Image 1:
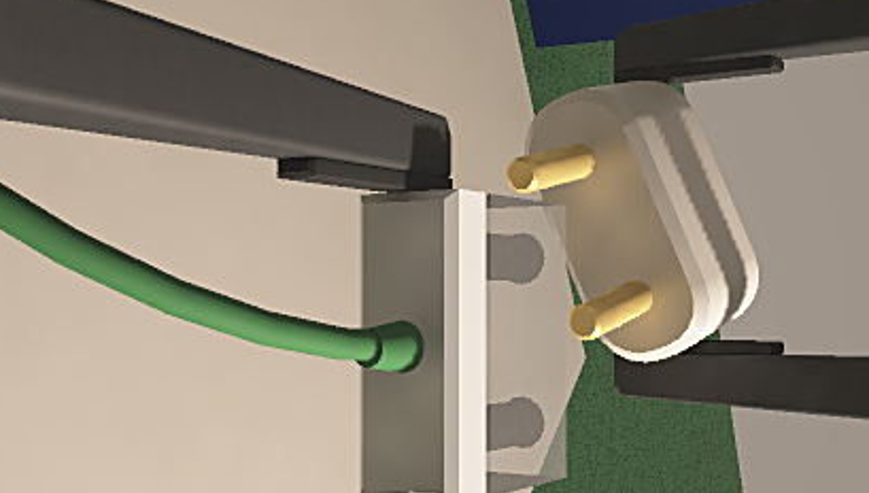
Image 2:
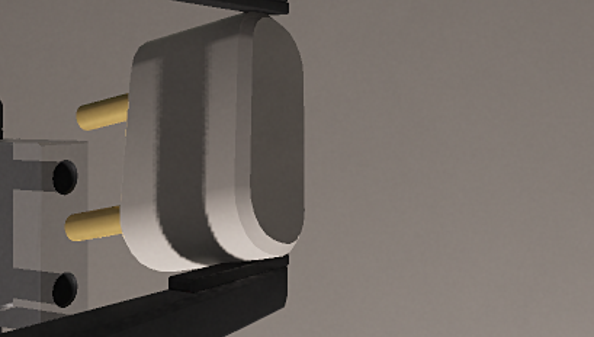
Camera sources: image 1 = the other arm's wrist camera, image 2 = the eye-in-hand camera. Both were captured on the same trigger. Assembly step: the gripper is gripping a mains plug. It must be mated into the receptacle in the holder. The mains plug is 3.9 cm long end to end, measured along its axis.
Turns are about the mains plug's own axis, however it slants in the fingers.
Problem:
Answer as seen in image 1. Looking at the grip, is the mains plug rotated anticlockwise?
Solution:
yes
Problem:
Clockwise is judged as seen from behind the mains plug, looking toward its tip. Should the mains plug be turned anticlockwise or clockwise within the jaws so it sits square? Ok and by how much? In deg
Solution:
anticlockwise, 20°
